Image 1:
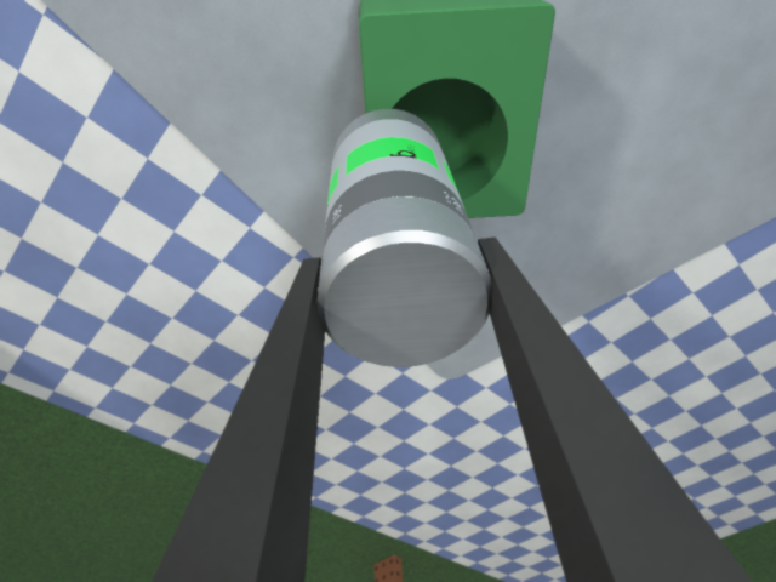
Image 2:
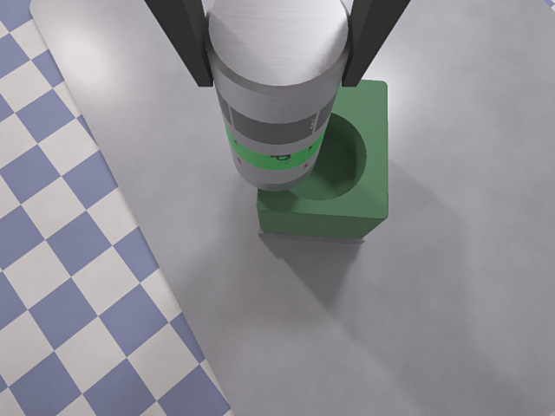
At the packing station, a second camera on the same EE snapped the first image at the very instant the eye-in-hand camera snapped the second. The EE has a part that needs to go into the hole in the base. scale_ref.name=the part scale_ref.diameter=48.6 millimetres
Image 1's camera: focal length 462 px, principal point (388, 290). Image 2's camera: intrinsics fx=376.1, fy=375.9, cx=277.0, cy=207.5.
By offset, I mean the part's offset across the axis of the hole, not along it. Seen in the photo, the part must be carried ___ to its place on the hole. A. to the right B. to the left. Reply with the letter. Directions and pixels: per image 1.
A
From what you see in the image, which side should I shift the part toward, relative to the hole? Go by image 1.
The right
